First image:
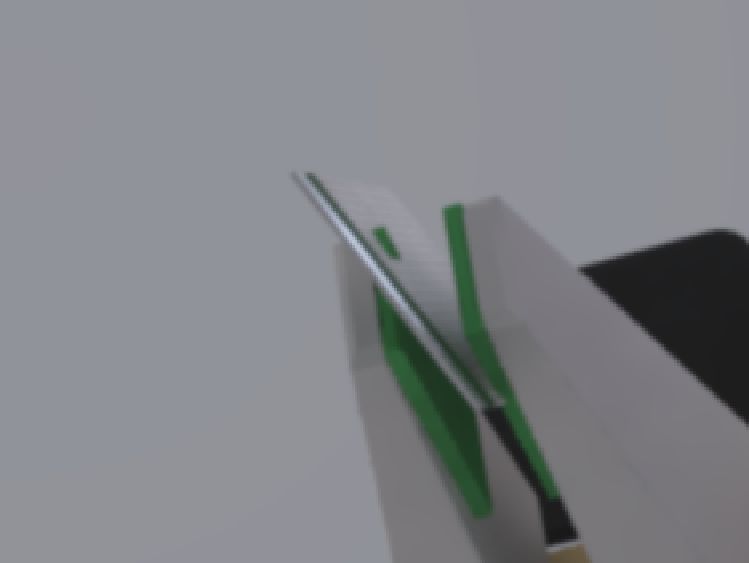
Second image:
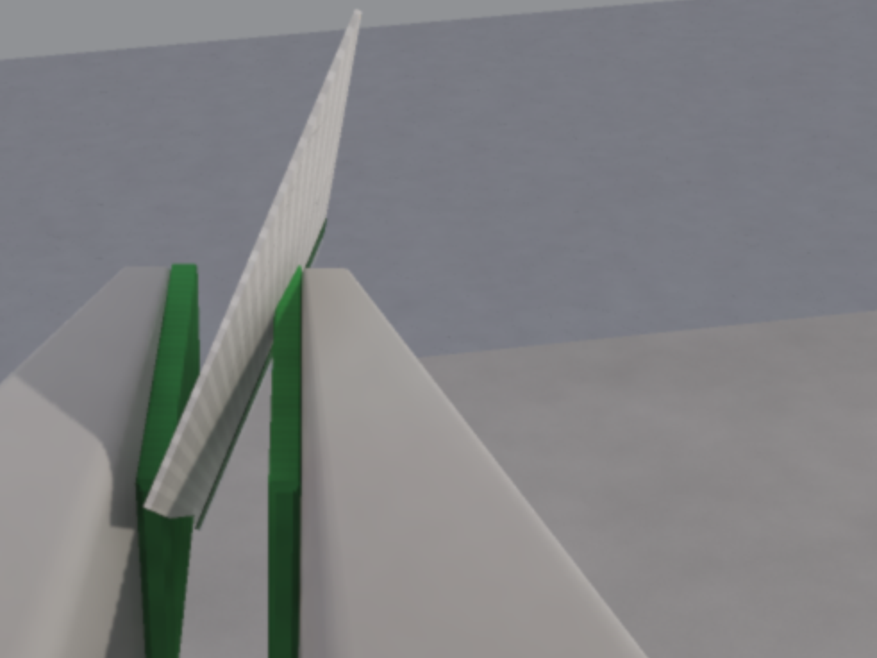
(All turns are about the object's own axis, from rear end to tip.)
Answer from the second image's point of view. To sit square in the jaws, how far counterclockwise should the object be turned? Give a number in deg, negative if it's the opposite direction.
22
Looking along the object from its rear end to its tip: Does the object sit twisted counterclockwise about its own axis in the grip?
no
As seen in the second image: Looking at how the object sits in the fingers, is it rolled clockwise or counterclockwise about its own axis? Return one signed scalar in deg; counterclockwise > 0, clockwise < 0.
-22
